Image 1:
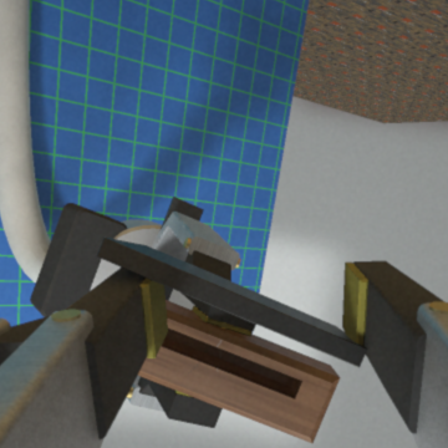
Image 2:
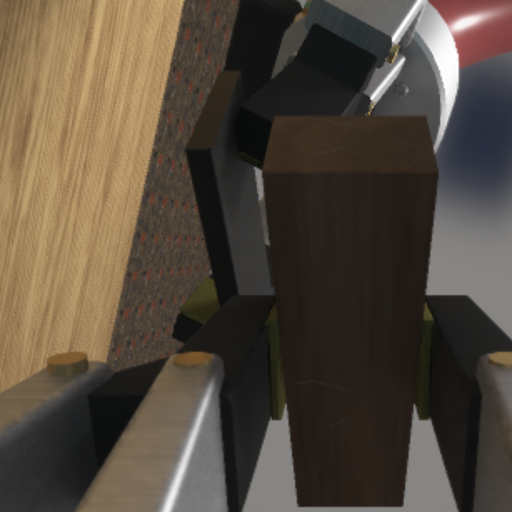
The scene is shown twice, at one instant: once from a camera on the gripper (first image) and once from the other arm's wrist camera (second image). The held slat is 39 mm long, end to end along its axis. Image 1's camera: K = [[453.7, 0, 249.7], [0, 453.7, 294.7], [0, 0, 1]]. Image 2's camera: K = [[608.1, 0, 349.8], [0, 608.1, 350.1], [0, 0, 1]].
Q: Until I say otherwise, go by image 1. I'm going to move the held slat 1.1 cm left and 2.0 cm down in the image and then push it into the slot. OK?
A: Yes. It's already straight, so go ahead.
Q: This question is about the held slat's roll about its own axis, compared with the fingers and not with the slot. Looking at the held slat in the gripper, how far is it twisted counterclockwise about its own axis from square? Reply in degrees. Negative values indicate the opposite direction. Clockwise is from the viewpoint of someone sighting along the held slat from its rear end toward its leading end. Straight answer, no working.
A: -24
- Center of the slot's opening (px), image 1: [204, 352]
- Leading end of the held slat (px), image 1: [238, 292]
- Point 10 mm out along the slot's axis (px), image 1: [200, 359]
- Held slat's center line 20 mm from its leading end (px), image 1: [236, 297]
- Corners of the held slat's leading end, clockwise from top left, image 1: [145, 245], [336, 325], [330, 339], [140, 259]
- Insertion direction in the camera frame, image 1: [0.01, -0.06, 1.00]
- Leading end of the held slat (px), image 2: [227, 294]
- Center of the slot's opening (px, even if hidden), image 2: [332, 294]
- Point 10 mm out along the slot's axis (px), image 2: [333, 265]
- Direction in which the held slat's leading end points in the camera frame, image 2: [0.00, 0.69, -0.73]
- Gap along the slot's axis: 0.4 cm
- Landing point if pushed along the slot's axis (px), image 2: [224, 306]
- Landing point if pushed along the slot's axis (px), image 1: [238, 291]
